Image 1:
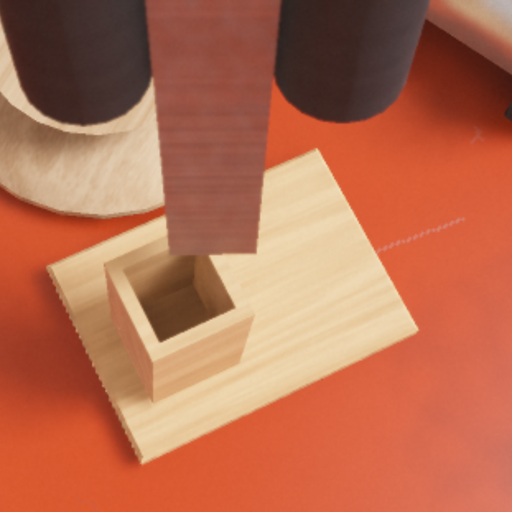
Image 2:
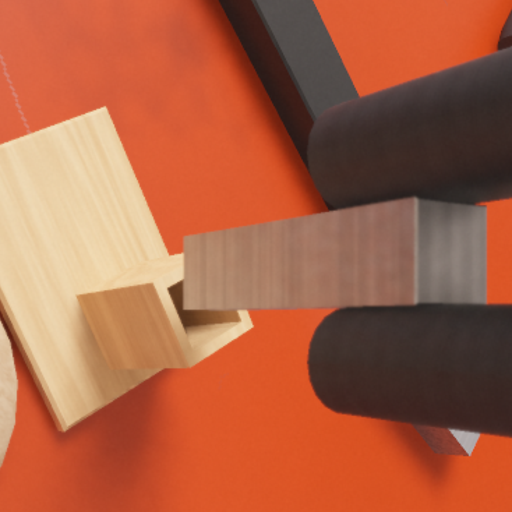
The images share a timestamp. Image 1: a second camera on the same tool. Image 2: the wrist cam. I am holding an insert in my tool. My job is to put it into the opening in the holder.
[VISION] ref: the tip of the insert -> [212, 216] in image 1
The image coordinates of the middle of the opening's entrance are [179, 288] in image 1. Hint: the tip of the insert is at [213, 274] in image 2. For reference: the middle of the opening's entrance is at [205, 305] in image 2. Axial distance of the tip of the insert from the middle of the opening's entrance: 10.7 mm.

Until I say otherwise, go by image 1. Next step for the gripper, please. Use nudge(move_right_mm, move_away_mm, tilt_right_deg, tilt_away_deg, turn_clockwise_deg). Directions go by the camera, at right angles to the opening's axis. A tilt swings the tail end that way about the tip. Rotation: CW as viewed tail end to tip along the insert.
nudge(-3.4, -6.6, 4, -5, -26)
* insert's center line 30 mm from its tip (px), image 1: [212, 72]
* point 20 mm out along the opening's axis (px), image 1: [183, 233]
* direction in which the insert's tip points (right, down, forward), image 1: [0.00, 0.32, 0.95]
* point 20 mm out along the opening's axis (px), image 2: [283, 296]
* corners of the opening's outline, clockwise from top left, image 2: [166, 288], [216, 260], [242, 321], [193, 352]
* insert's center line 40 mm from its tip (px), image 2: [395, 258]
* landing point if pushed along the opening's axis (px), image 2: [174, 280]
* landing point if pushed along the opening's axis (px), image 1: [208, 247]
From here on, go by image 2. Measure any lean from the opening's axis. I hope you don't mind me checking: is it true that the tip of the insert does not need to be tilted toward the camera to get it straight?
No
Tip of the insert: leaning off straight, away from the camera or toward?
Away
